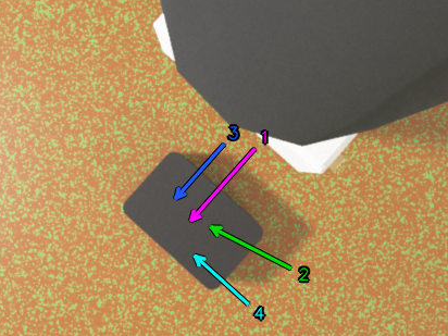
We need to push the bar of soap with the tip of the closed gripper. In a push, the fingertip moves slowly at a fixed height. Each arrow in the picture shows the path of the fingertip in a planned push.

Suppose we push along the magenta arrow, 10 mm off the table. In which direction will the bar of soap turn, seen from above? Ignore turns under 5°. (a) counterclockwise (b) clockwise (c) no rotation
c
